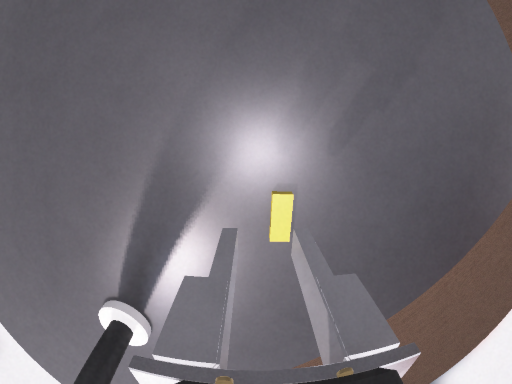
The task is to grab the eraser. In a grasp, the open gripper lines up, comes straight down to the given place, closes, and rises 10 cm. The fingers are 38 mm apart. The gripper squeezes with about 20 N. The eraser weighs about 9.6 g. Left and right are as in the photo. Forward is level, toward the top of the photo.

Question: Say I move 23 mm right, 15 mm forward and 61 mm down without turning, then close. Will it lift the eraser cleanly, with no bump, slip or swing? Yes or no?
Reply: No
